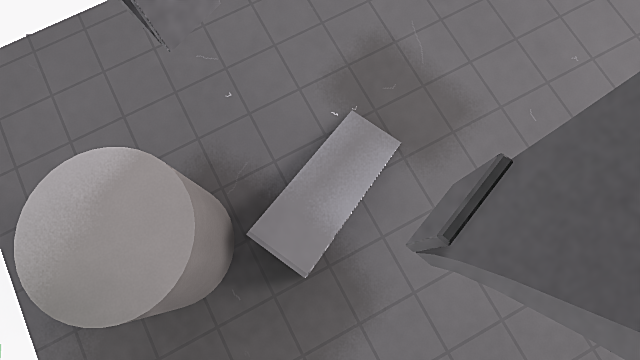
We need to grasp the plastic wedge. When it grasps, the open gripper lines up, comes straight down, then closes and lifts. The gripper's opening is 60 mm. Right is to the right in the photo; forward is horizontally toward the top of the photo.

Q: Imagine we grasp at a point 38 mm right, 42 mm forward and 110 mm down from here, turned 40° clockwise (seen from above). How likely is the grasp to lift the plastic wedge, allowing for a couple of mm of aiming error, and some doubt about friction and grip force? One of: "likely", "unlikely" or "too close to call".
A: unlikely
